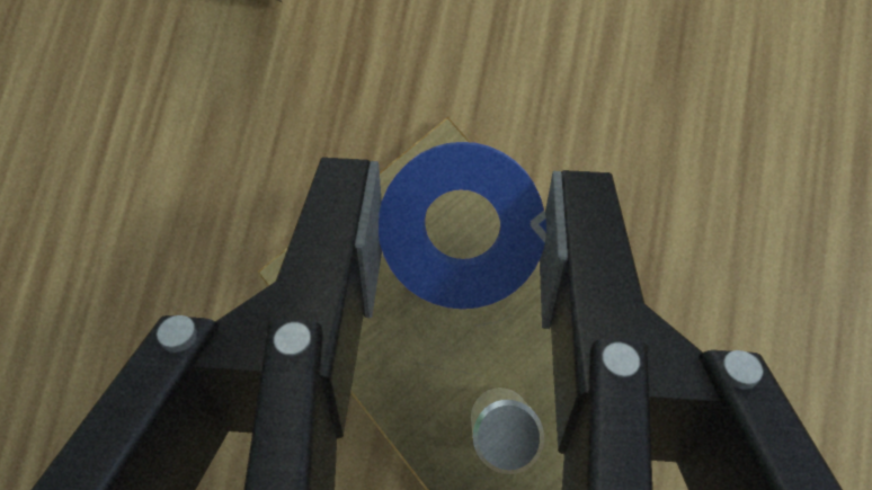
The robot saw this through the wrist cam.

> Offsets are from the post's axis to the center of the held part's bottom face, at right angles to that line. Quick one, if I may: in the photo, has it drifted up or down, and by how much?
Up, 37 mm
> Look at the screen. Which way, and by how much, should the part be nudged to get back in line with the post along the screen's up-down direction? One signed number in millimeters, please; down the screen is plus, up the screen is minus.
+37 mm
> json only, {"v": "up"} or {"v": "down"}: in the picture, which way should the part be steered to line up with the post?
{"v": "down"}
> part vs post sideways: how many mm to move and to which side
8 mm, right
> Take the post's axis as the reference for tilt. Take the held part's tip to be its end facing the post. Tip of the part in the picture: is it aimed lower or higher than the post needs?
higher
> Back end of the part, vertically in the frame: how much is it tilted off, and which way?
21°, down
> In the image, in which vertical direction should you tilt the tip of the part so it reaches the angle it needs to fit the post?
Down
